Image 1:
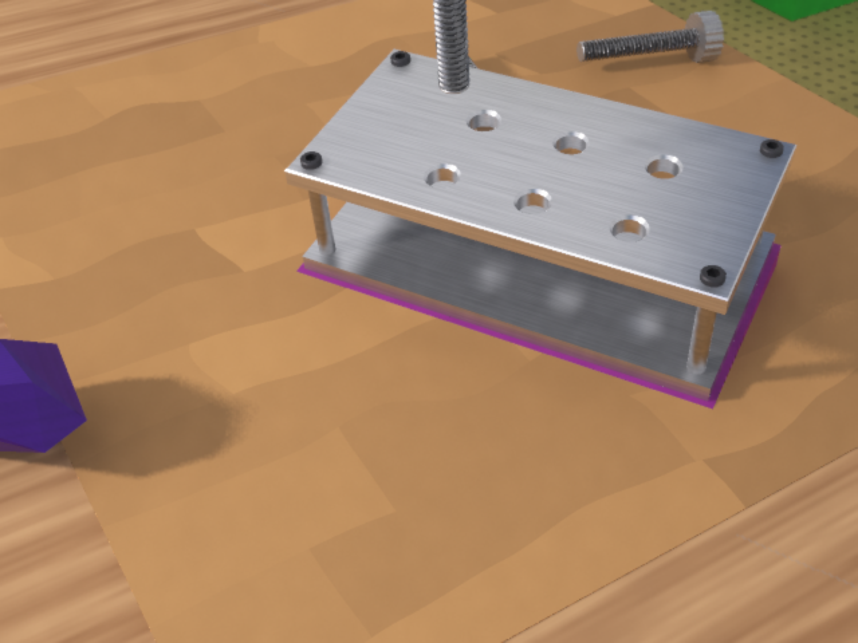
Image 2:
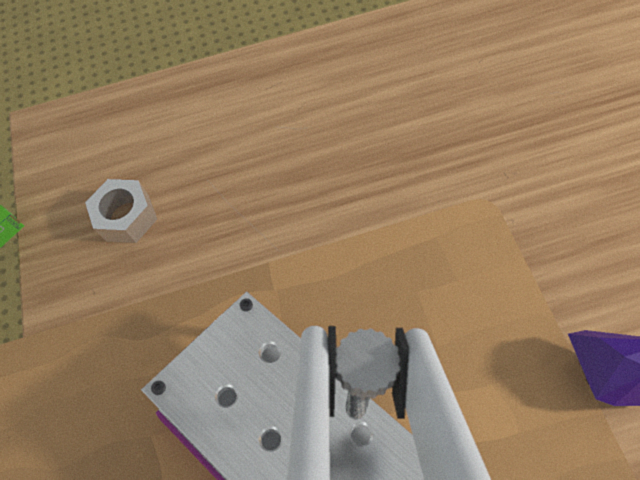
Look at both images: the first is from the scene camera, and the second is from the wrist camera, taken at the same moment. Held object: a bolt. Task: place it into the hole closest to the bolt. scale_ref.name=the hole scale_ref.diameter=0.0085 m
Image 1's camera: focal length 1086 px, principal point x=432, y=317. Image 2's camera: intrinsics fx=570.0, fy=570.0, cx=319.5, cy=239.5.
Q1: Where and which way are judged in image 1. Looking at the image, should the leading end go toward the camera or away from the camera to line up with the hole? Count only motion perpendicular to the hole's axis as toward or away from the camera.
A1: away
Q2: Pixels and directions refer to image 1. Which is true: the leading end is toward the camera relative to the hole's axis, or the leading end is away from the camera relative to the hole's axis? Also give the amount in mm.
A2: toward, 1.5 mm
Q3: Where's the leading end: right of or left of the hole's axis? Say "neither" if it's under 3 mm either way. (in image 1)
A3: right
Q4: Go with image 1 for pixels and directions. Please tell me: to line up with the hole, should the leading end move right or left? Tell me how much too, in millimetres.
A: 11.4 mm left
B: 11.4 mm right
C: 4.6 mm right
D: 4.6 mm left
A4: D
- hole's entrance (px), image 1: x=442, y=176
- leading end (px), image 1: x=454, y=85
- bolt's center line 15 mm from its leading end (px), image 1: x=451, y=33
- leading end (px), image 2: x=355, y=409
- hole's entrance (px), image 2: x=361, y=434
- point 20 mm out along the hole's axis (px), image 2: x=364, y=422
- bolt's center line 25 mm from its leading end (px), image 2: x=360, y=389
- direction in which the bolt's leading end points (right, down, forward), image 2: [-0.01, 0.52, 0.86]
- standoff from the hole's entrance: 30.0 mm
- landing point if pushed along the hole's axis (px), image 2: x=351, y=427
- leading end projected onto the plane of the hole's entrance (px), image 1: x=459, y=178
